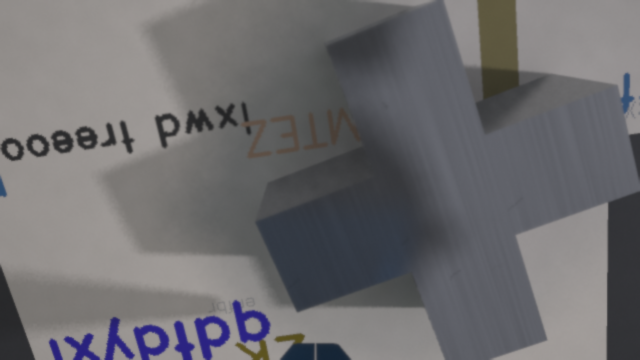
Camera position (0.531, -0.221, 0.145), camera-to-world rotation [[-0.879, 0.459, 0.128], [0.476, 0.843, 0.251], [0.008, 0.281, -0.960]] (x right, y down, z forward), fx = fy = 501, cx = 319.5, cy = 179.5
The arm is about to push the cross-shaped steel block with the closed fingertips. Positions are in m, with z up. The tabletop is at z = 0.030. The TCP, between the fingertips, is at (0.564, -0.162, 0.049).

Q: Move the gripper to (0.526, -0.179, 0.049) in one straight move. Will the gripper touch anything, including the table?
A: Yes

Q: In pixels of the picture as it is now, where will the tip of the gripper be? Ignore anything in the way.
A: (436, 210)
